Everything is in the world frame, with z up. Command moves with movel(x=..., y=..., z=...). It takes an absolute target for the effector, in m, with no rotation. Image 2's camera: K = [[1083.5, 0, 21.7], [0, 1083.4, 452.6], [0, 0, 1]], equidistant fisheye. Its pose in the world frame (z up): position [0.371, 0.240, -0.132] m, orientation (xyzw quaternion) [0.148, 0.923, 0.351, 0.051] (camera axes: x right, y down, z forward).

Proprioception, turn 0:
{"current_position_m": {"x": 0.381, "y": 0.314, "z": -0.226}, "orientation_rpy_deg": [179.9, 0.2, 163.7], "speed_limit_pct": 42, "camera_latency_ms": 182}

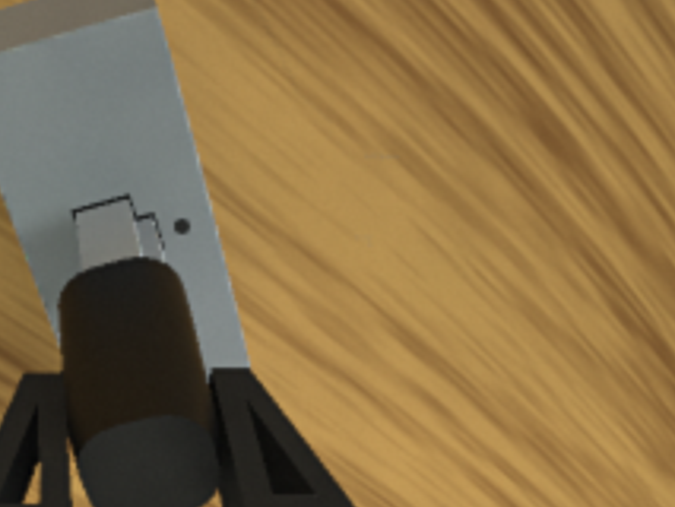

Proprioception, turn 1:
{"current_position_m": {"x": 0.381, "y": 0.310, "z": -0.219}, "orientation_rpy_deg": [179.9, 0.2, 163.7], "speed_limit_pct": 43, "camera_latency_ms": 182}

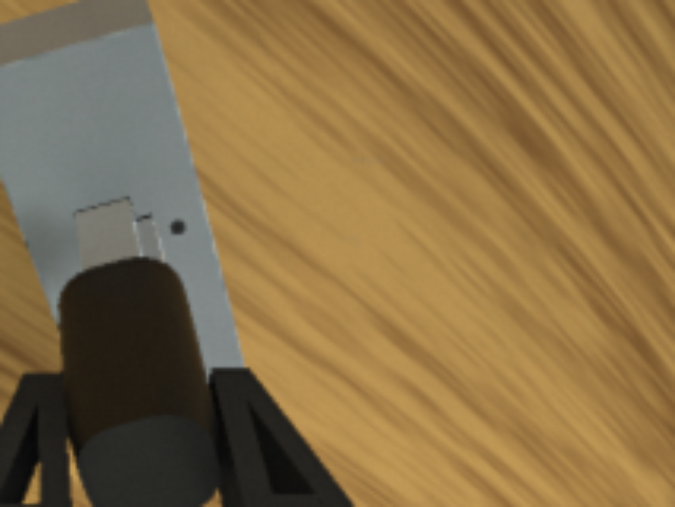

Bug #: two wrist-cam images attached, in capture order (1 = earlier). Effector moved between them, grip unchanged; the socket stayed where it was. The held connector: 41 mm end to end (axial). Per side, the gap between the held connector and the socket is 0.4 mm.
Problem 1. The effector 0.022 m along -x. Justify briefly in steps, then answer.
Now at {"x": 0.381, "y": 0.310, "z": -0.219}
Move by {"x": -0.022, "y": 0.000, "z": 0.000}
x: 0.381 - 0.022 = 0.359
y: 0.310 + 0.000 = 0.310
z: -0.219 + 0.000 = -0.219
Answer: movel(x=0.359, y=0.310, z=-0.219)

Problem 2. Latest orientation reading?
[179.9, 0.2, 163.7]
